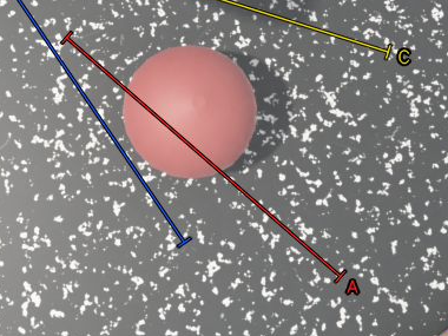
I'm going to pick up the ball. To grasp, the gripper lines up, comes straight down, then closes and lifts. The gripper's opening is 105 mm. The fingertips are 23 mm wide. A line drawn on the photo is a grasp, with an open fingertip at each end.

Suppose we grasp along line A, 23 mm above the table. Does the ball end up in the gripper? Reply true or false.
true
